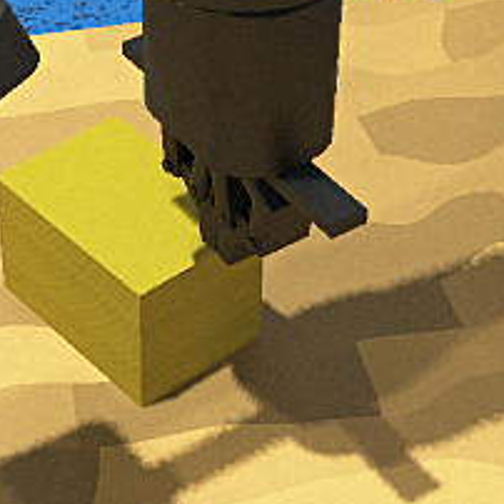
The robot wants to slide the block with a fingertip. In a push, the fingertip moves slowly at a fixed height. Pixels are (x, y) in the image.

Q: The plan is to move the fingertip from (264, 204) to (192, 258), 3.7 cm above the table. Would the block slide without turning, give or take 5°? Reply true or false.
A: false
